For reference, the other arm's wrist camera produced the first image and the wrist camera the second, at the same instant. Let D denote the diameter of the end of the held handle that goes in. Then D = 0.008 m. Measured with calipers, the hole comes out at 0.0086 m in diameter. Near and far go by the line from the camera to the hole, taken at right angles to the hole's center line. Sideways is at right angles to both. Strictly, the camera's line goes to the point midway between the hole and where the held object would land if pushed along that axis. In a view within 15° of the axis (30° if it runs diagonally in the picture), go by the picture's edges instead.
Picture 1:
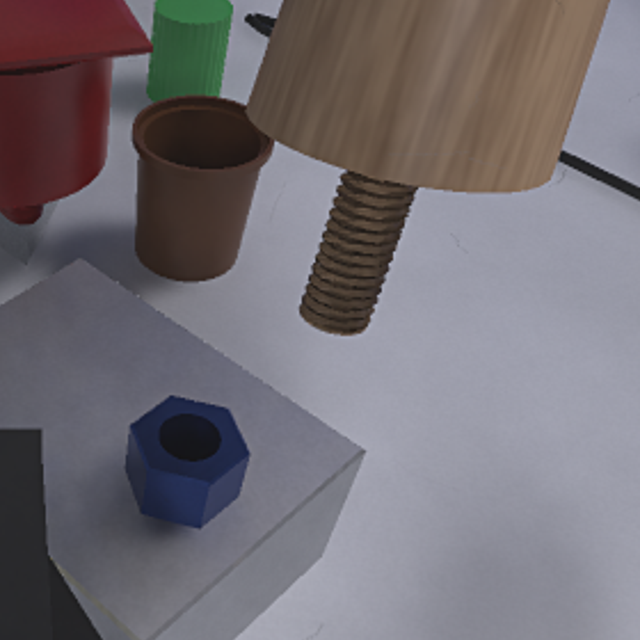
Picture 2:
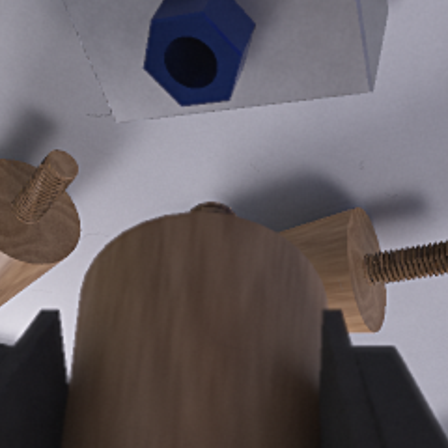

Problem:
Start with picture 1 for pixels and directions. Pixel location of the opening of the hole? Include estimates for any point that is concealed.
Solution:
(189, 437)

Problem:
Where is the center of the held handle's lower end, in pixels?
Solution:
(332, 319)

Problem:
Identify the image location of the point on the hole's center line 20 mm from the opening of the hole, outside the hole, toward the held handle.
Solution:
(210, 329)

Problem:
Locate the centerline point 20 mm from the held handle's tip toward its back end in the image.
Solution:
(391, 144)

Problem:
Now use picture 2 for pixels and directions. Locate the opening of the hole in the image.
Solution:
(190, 63)

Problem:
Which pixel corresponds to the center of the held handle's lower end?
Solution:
(212, 224)

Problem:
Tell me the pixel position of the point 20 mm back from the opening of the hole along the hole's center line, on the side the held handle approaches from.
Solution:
(153, 137)

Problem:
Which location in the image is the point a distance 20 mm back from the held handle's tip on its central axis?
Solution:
(205, 313)

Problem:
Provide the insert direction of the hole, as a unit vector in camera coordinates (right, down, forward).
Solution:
[0.20, -0.76, 0.62]

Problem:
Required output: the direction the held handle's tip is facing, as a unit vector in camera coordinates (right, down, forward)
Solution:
[0.00, -0.67, 0.74]

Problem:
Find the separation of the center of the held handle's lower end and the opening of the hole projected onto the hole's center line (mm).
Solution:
25 mm

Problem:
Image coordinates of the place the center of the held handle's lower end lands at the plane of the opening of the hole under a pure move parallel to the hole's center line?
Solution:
(249, 124)

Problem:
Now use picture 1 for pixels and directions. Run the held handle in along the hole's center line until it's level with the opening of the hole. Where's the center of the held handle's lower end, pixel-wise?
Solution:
(287, 460)

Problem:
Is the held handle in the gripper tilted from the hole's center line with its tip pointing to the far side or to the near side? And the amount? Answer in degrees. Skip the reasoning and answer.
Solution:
Near side, 14°
